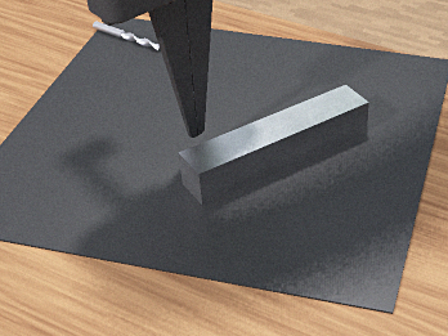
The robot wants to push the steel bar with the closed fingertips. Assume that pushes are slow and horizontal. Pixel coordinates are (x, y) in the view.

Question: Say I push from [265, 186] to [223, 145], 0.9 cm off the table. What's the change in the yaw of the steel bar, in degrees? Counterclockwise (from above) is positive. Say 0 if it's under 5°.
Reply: -31
